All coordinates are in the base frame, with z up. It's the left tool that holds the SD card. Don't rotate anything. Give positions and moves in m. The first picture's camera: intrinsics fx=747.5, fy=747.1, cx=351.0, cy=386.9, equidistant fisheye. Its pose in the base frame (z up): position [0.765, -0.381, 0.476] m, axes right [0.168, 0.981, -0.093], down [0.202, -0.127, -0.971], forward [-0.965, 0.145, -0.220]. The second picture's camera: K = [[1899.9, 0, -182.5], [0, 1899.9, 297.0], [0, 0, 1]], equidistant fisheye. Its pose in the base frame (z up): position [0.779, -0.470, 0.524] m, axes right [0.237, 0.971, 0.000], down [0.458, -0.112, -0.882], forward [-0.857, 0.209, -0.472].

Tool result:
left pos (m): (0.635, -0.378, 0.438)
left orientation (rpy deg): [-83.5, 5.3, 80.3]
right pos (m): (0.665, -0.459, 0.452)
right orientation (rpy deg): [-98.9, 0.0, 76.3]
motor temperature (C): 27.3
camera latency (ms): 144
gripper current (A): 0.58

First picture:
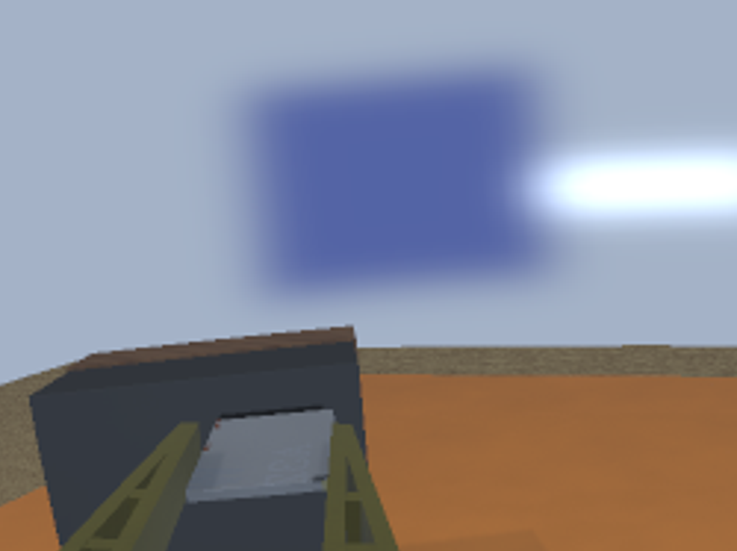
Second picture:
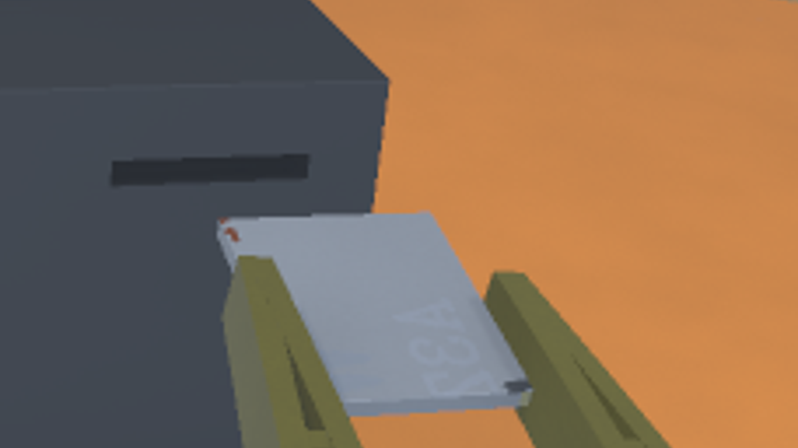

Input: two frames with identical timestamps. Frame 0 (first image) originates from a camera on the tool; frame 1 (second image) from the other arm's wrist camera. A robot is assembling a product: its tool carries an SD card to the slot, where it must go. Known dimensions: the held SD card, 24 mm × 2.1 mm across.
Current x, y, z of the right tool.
(0.665, -0.459, 0.452)
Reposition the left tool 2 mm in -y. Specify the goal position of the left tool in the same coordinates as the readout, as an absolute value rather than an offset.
(0.635, -0.380, 0.438)
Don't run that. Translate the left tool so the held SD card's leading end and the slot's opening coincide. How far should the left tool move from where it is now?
(-0.029, 0.000, -0.007)
